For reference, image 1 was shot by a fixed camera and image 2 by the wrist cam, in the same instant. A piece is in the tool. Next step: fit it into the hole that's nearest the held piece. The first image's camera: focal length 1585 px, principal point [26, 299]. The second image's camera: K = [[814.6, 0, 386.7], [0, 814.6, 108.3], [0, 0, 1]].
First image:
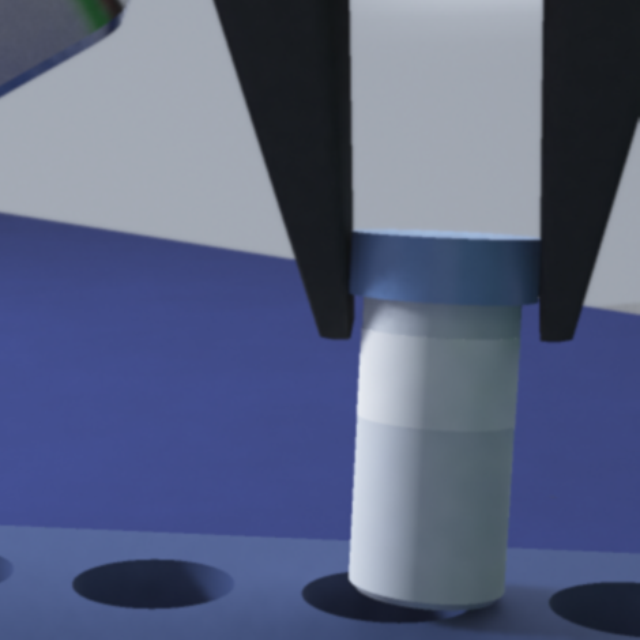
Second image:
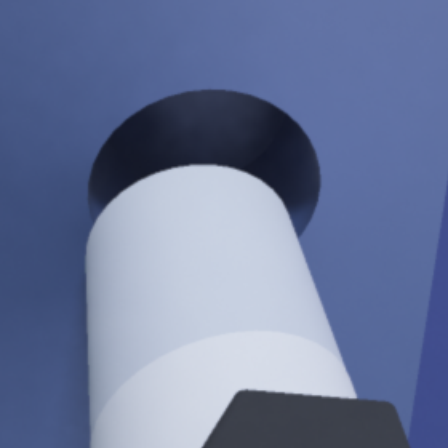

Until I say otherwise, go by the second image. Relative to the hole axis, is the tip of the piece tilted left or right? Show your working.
Tip at [191, 243]
10 mm back along its center line: [205, 314]
If it were straight, that would be at [198, 311]
The difference has a component of 6.3 px right
At about 11.97 px/mm, that's 6.3 / 11.97 = 0.5 mm
Its tail end leans asin(0.5 / 10) = 3° that way, so its tip points left
Answer: Left
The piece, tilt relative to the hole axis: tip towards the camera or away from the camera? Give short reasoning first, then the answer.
If it were straight, the piece would be seen about 36° from end-on
It's seen about 39° from end-on
Its tail end leans 39 - 36 = 3° away from the camera, so its tip points towards the camera
Answer: Towards
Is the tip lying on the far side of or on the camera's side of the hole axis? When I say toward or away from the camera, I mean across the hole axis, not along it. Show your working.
The second image: tip at [191, 243], hole at [208, 192]
The first image: tip at [425, 591], hole at [387, 595]
Let g be the gap along the axis, d the offset away from the second image's camera, and s the offset to the right in the second image
s ≈ -2.2 mm
In the second image it looks 4.6 mm out along the axis: 0.53 g + 0.84 d + 0.02 s = 4.6
In the first image it looks 0.7 mm out along the axis: 0.95 g + 0.02 d + 0.31 s = 0.7
Solving: g = 1.4 mm, d = 4.7 mm
Answer: Far side
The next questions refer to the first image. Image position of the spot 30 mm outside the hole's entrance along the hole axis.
[386, 366]
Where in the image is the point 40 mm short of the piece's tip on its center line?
[443, 278]
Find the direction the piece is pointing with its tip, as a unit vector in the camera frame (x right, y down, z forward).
[-0.03, 1.00, 0.09]
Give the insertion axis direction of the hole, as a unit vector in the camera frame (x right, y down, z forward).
[0.03, 0.99, 0.13]
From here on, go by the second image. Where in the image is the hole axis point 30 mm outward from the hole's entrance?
[246, 438]
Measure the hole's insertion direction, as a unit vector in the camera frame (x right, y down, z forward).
[-0.27, -0.44, 0.86]
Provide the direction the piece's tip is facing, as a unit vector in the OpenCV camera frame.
[-0.32, -0.49, 0.81]
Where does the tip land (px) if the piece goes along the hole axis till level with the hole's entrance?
[190, 235]
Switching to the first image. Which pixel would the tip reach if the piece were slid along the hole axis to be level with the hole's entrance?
[425, 601]
